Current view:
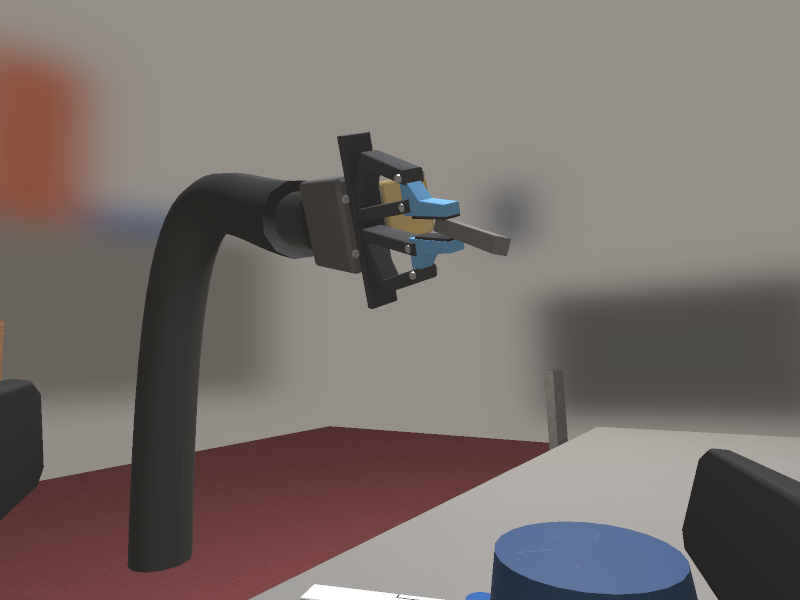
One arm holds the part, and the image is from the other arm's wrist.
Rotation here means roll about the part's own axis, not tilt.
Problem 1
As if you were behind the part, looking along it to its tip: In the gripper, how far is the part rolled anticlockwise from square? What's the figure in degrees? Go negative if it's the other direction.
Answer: 20
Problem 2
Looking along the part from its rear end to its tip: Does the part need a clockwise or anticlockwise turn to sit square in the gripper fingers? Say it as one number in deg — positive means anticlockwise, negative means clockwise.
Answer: -20
